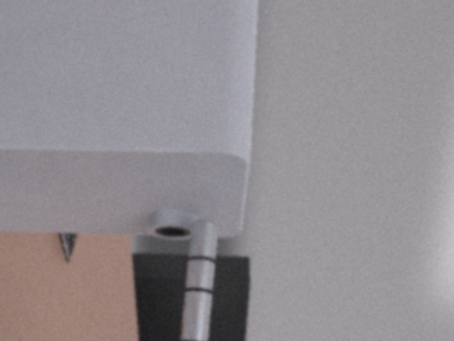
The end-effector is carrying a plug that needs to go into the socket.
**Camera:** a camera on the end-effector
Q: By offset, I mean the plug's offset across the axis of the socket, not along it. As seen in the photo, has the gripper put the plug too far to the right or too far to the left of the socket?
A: It has put it too far to the right.
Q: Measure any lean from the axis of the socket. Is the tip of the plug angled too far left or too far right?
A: Too far right
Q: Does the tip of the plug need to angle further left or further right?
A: Further left
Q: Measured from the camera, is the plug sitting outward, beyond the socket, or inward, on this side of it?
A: Inward
